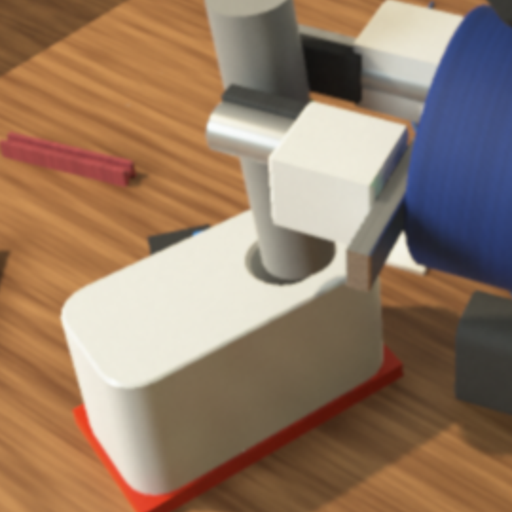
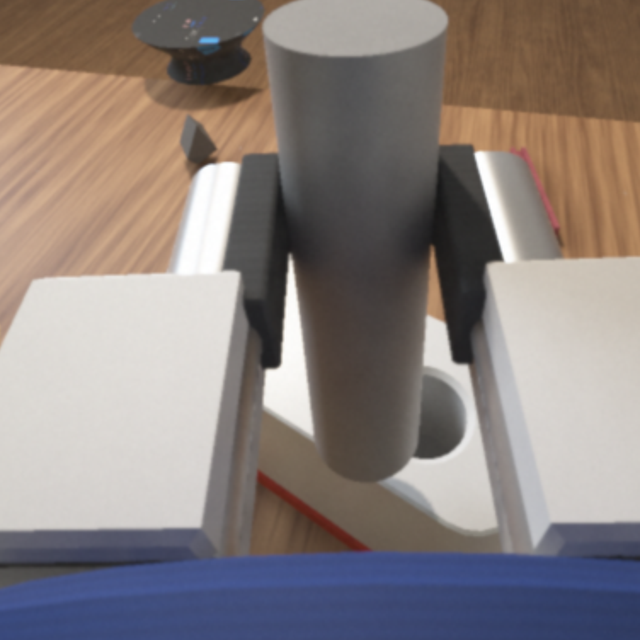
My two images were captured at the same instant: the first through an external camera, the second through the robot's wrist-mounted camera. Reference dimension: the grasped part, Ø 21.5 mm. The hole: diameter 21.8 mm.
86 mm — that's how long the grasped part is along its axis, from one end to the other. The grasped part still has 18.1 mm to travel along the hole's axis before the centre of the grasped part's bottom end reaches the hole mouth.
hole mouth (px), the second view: [422, 411]
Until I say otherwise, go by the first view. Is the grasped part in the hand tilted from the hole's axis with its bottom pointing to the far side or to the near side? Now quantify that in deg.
near side, 3°
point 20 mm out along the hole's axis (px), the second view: [426, 366]
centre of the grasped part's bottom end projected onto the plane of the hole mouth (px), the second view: [367, 467]
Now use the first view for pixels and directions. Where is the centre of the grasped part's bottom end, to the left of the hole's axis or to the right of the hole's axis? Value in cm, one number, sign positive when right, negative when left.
0.45
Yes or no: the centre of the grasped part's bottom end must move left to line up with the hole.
yes
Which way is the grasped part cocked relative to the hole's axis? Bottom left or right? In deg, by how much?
right, 4°
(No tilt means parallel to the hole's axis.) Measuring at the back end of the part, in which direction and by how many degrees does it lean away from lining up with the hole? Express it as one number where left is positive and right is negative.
+4°
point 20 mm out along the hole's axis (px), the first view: [279, 208]
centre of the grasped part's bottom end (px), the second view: [365, 429]
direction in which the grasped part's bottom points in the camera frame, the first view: [0.08, 0.81, 0.58]
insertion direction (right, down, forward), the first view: [0.00, 0.79, 0.61]
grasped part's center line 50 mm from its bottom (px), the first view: [271, 112]
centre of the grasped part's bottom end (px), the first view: [299, 253]
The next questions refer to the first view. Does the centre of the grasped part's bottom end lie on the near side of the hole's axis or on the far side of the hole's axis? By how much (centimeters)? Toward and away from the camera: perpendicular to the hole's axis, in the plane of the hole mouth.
near side, 1.85 cm
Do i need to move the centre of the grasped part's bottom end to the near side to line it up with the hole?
no
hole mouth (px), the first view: [284, 257]
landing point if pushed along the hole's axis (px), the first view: [304, 298]
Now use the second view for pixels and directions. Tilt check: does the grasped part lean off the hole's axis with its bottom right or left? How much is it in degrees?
0°
